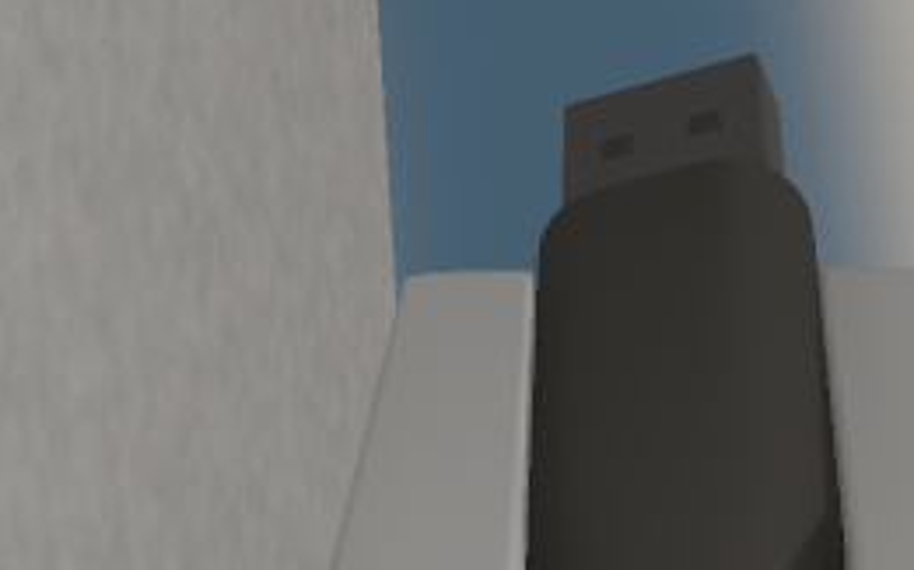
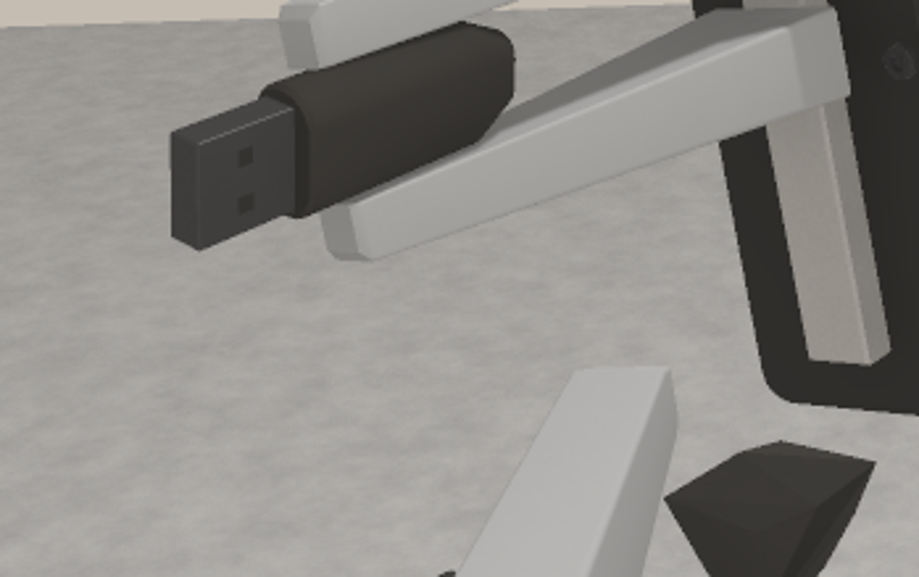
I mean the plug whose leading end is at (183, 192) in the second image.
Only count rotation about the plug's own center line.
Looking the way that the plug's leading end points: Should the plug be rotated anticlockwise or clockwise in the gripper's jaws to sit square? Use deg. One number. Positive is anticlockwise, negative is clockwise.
-18

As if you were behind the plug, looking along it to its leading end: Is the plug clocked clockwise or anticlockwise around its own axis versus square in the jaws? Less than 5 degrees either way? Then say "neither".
anticlockwise

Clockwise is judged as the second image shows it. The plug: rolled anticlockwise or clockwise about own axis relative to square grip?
clockwise
